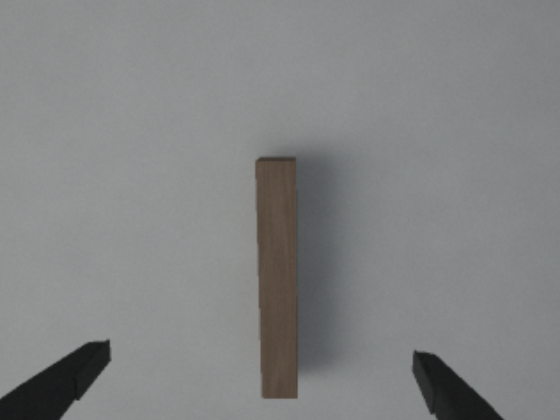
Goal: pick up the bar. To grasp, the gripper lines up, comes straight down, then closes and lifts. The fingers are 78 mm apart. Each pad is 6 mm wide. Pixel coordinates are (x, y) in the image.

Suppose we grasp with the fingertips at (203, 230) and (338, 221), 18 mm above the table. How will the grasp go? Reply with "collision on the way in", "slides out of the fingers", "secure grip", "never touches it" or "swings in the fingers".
secure grip
